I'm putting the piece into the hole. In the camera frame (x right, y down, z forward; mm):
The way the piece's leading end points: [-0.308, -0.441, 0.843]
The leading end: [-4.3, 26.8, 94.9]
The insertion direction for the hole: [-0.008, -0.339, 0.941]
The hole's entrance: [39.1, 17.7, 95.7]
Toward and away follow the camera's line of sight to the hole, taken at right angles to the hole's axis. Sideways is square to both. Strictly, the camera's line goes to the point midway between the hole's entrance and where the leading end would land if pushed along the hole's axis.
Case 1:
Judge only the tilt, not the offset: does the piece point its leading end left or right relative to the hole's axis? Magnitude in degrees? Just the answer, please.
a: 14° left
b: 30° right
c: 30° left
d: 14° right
a
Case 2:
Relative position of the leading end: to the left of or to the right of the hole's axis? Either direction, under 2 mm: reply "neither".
left
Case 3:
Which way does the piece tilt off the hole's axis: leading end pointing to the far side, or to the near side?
near side
